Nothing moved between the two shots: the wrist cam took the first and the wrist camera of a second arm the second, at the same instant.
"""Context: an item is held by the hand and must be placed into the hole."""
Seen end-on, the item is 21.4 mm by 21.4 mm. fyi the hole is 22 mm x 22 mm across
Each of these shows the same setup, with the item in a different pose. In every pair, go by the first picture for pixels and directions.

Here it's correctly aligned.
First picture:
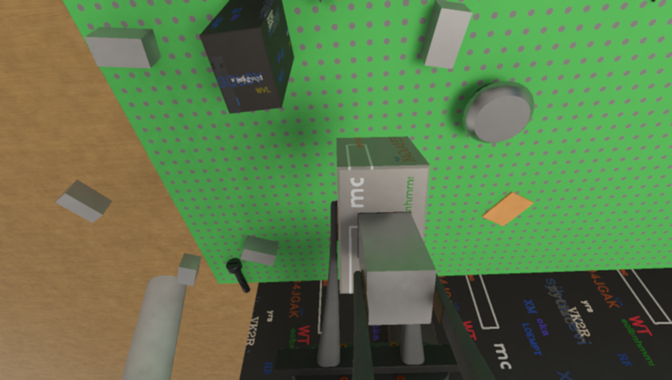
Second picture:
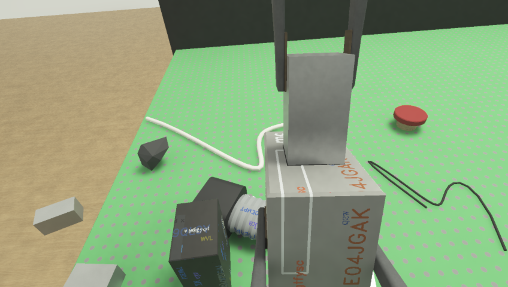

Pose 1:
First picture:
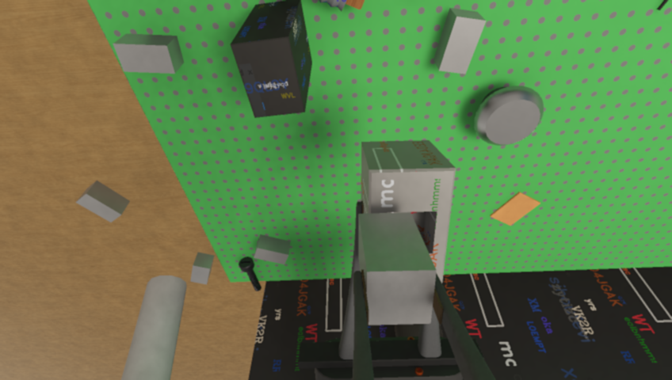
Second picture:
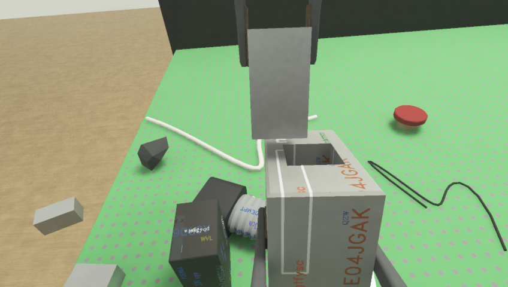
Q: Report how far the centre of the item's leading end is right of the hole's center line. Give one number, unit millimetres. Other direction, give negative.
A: -11.3

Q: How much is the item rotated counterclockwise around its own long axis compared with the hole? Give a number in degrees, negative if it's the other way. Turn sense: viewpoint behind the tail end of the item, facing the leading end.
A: 0.0

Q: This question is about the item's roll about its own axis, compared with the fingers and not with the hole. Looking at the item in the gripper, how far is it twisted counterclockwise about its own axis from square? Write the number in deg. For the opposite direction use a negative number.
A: 0.0

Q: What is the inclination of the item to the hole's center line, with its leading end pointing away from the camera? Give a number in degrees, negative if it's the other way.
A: 0.0
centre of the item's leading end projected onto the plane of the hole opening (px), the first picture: (381, 225)
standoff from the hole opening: 9.1 mm

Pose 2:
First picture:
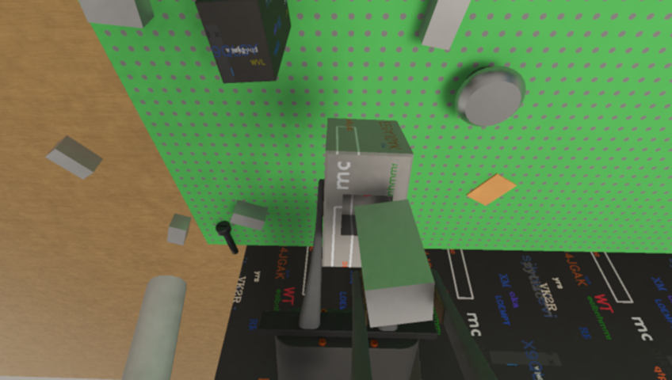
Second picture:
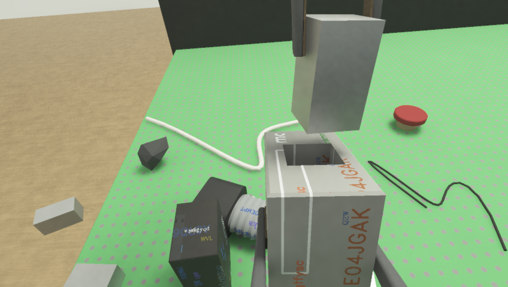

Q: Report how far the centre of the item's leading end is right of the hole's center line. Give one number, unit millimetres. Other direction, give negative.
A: 6.6

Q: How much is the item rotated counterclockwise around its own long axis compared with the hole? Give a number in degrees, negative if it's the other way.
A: 10.8

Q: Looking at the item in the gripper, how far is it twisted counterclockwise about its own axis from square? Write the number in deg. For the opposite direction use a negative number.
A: 7.0

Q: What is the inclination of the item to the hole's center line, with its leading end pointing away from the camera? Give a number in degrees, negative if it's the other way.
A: -9.8
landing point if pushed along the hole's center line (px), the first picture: (379, 206)
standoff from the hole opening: 12.7 mm

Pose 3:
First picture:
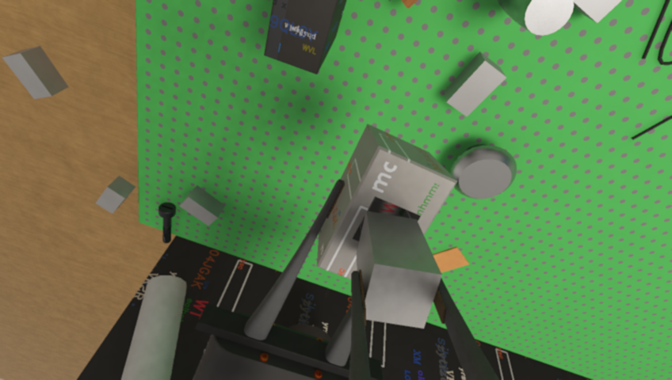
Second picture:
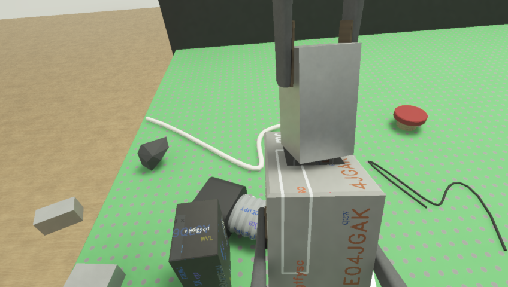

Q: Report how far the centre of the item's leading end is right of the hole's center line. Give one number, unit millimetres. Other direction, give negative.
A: -1.5

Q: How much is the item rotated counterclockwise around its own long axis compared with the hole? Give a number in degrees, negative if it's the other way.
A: 14.3

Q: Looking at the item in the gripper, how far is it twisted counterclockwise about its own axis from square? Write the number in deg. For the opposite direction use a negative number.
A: -11.6

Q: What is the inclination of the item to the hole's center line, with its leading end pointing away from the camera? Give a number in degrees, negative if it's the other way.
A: 1.4
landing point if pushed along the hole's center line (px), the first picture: (384, 233)
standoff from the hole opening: 3.3 mm

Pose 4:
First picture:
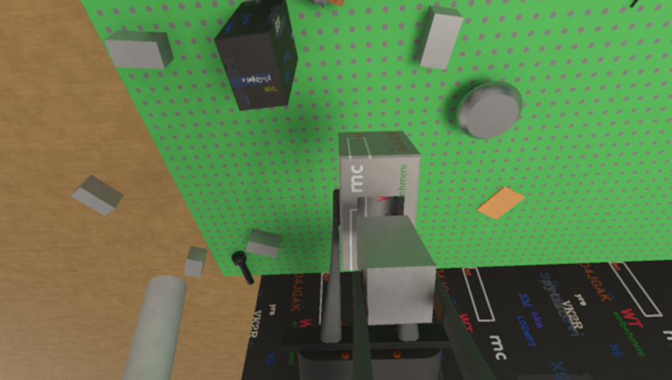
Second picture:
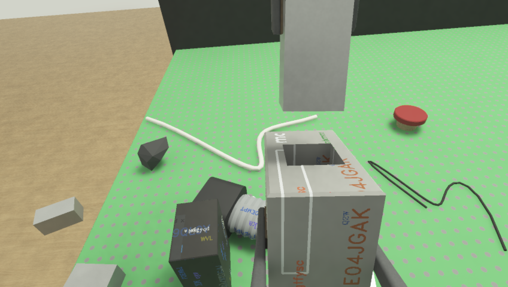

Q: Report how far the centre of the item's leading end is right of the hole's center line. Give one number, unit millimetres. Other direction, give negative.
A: -1.9

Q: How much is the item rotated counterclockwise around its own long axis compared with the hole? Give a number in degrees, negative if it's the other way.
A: 0.0

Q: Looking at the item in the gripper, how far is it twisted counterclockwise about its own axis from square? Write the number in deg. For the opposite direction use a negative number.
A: 0.0

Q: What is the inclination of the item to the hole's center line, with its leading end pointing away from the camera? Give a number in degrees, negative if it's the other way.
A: 3.4
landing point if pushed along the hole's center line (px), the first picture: (376, 217)
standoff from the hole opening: 20.1 mm

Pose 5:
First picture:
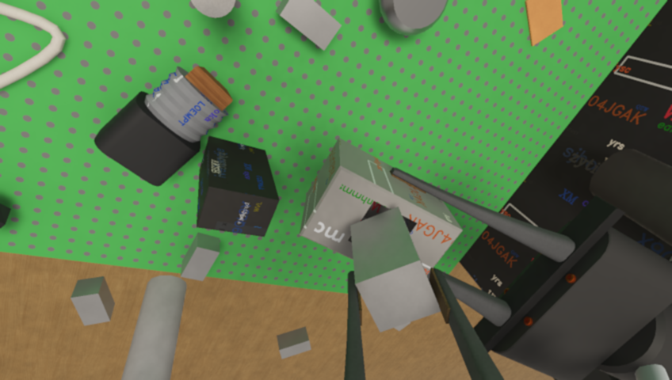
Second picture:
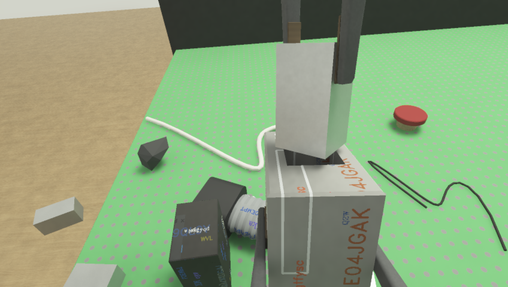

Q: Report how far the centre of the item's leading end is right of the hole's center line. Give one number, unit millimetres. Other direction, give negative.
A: 0.0

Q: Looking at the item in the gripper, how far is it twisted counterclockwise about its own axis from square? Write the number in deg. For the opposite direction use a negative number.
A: 22.8

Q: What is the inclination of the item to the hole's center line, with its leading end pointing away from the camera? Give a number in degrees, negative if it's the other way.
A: 1.3
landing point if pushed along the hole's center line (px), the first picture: (382, 231)
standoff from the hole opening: 4.0 mm
